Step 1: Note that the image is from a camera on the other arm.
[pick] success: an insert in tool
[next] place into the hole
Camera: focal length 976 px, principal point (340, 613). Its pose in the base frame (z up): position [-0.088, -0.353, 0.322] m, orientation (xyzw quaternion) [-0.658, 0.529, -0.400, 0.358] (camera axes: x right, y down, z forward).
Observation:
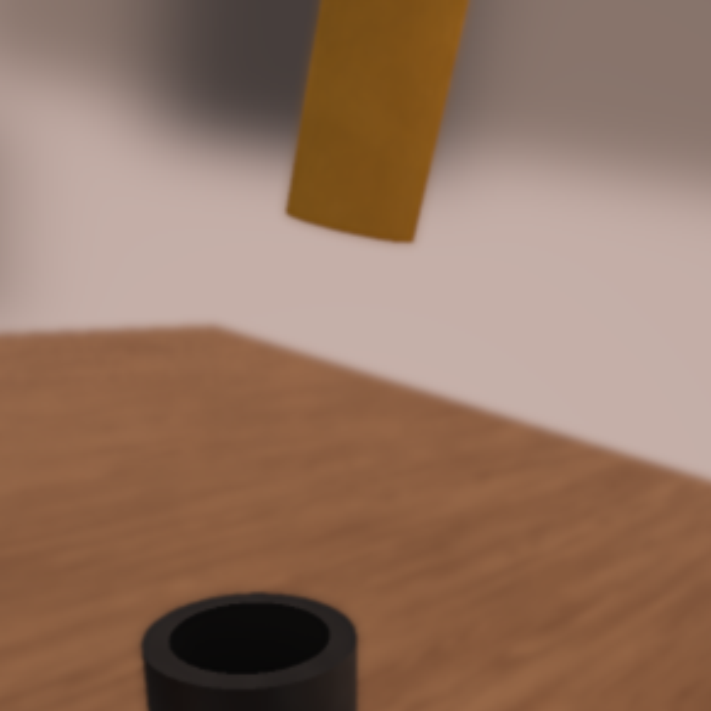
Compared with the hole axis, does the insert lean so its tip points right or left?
left
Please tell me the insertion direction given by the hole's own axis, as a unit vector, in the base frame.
[0.02, -0.15, -0.99]
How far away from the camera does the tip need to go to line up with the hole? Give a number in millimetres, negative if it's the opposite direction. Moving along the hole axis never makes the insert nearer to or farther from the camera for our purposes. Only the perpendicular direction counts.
-6.3
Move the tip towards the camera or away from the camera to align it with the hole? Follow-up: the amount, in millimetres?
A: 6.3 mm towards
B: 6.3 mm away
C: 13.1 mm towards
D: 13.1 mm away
A
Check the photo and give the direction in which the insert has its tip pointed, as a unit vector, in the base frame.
[0.03, 0.06, -1.00]
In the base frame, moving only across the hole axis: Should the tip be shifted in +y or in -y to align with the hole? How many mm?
+y, 6.3 mm
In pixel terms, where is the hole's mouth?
(249, 635)
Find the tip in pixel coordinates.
(349, 227)
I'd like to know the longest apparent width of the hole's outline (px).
161 px
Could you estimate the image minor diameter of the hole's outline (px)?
71 px
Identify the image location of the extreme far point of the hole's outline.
(252, 602)
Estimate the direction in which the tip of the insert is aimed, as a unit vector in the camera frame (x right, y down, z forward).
[-0.20, 0.87, 0.45]
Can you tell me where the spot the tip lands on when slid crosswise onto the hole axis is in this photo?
(230, 235)
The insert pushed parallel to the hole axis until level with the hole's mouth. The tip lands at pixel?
(349, 597)
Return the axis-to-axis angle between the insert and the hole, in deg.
12°
